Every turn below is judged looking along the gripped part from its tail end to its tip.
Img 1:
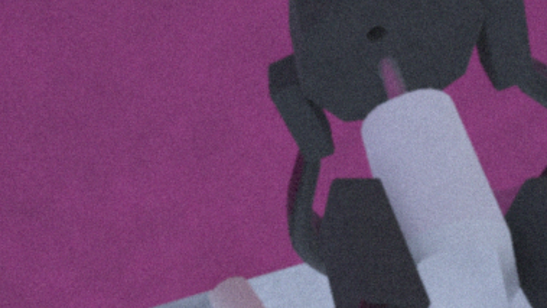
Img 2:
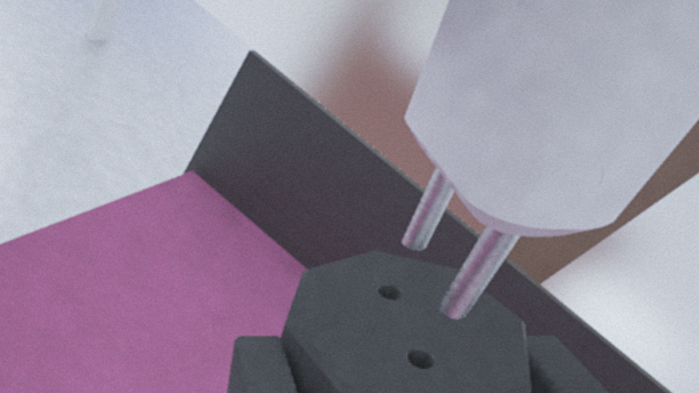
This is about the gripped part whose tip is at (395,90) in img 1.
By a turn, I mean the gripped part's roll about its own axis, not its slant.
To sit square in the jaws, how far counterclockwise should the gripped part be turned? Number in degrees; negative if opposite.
-31
